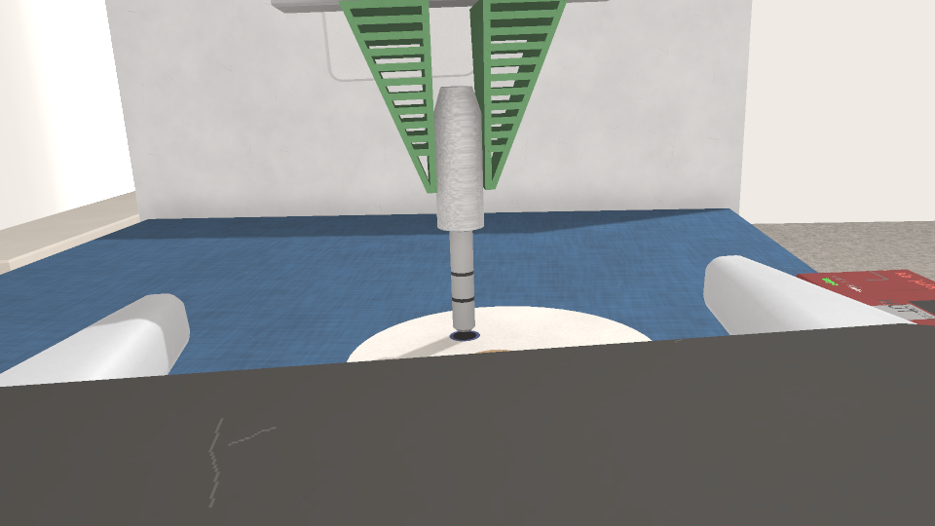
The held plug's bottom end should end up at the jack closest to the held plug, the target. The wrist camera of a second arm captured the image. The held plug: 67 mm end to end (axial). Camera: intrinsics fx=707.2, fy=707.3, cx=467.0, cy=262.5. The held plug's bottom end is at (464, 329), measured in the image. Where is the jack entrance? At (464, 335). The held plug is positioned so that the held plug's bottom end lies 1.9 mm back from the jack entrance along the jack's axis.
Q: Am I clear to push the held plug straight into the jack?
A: Yes. It's lined up and straight, so push it straight in.
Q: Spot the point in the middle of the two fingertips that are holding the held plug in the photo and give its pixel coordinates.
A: (459, 188)
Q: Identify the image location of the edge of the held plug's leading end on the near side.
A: (464, 331)
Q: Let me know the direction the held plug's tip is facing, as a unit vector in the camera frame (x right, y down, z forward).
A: [0.03, 0.96, 0.26]
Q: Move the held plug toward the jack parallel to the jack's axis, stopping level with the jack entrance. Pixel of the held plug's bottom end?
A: (464, 335)
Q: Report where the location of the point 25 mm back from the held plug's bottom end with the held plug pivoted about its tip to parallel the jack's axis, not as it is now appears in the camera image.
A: (460, 243)
